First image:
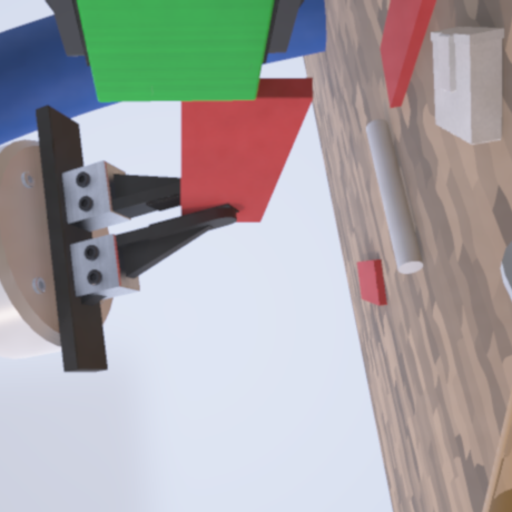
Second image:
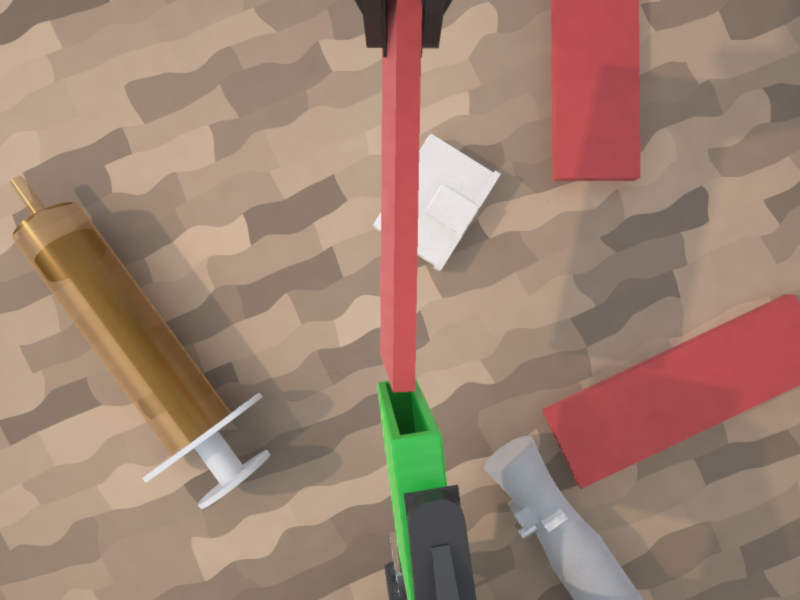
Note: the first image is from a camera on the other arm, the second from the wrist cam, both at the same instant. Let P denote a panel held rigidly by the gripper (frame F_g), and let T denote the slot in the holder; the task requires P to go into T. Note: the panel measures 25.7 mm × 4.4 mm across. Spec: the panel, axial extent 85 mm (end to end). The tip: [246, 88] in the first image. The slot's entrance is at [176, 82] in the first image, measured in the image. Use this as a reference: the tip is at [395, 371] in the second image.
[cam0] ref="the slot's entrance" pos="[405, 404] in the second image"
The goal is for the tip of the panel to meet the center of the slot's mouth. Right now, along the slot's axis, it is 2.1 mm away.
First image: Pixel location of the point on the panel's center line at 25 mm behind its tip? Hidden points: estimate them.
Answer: [236, 140]
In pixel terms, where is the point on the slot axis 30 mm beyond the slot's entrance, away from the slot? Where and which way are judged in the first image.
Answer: [177, 160]
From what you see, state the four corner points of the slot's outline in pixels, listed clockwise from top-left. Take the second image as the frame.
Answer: [385, 383], [408, 379], [429, 430], [400, 435]
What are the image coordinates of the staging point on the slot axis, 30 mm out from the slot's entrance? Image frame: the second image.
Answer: [386, 249]
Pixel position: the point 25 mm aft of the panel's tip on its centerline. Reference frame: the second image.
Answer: [397, 254]
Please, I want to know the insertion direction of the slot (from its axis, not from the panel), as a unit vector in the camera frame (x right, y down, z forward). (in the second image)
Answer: [0.11, 0.98, 0.19]
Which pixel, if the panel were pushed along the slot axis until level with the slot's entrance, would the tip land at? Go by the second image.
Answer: [397, 380]
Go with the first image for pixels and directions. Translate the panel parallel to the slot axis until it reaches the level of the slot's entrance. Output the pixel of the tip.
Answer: [247, 81]
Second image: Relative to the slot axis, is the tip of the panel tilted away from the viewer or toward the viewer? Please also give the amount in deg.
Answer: 0.6° toward
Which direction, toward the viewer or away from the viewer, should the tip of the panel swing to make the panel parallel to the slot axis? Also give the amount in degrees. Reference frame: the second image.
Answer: 0.6° away
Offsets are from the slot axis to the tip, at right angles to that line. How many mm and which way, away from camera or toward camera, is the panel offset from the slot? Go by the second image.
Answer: 14 mm away from the camera.
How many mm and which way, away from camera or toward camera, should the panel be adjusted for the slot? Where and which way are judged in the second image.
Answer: 14 mm toward the camera.
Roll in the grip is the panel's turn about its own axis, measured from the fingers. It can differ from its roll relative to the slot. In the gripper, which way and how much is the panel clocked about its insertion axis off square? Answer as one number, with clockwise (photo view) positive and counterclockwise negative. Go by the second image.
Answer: -7.4°
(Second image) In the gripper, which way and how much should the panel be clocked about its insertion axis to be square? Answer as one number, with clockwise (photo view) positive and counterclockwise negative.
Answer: 7.4°
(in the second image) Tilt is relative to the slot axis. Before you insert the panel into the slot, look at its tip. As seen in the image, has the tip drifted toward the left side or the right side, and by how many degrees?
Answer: The left side, 7.3 degrees
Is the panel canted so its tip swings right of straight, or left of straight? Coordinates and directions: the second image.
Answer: Left
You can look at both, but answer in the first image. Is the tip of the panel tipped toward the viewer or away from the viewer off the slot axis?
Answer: Toward
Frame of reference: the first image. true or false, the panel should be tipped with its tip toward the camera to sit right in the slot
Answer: false
